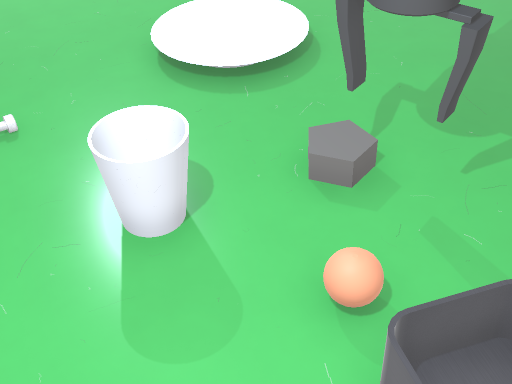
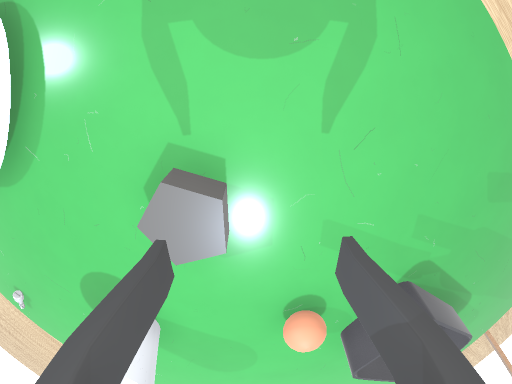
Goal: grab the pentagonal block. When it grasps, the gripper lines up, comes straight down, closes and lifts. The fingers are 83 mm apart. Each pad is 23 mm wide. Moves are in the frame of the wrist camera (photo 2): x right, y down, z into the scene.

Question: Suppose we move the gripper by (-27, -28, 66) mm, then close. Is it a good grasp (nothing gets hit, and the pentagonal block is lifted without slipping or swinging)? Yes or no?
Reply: No
